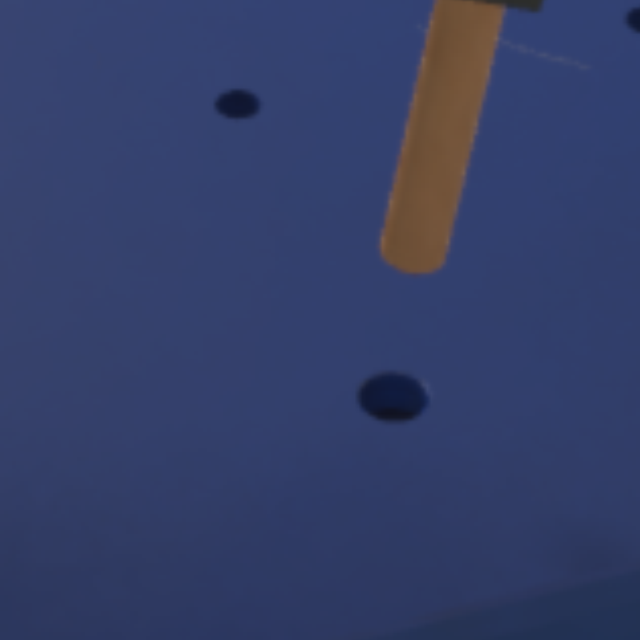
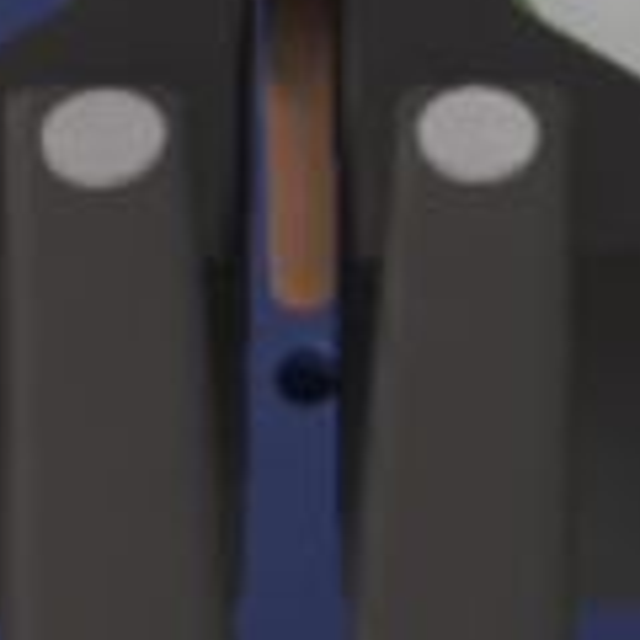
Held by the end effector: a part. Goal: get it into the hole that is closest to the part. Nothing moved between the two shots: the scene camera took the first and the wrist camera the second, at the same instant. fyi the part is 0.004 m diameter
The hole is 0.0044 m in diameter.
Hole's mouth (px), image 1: (393, 396)
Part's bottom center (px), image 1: (410, 258)
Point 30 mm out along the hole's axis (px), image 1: (411, 13)
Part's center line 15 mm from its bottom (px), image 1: (456, 64)
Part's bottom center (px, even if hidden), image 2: (303, 287)
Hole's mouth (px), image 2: (308, 375)
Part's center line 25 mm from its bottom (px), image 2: (298, 22)
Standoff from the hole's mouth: 11.1 mm
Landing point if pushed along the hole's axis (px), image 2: (303, 366)
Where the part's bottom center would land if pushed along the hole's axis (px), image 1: (404, 392)

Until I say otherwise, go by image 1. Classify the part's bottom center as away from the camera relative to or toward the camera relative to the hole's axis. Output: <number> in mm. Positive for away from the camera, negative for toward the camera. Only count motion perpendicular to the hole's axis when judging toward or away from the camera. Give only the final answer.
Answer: +0.3

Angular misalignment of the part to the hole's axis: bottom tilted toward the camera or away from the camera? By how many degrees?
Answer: Toward, 1 deg

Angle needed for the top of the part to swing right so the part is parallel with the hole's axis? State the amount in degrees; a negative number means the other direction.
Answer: -8

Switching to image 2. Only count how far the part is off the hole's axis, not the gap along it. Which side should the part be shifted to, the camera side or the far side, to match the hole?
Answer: The camera side, 0.6 mm.

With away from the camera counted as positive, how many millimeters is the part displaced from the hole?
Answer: 0.6 mm
